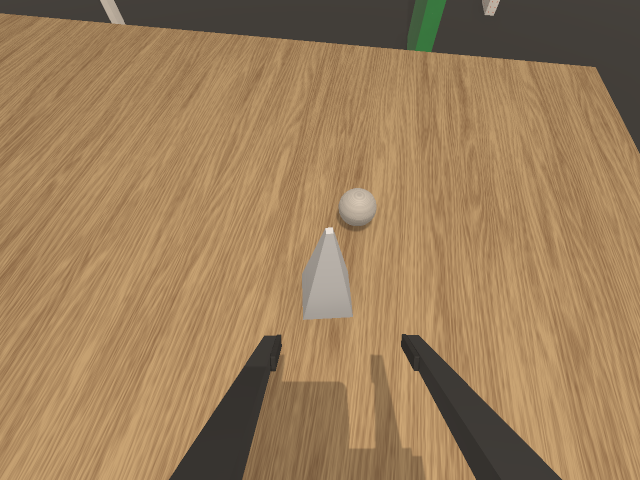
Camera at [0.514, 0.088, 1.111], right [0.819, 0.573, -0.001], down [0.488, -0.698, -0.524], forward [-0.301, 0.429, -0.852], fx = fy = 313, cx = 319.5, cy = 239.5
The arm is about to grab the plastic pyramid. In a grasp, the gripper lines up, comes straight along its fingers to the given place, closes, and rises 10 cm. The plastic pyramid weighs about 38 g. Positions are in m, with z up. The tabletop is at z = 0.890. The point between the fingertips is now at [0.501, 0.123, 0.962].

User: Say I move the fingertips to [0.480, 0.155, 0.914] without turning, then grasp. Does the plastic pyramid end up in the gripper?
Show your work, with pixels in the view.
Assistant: Open fingertips: [294, 299] and [378, 299]
Their height above the table: 0.024 m
Way in: clear.
The fingers overlap it by 0.004 m from their tips.
They only catch its edge, so the first finger pushes it aside.
Answer: No.

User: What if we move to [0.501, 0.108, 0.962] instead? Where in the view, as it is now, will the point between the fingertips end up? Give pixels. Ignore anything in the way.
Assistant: [322, 369]

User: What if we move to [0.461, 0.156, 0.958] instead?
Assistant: [313, 251]
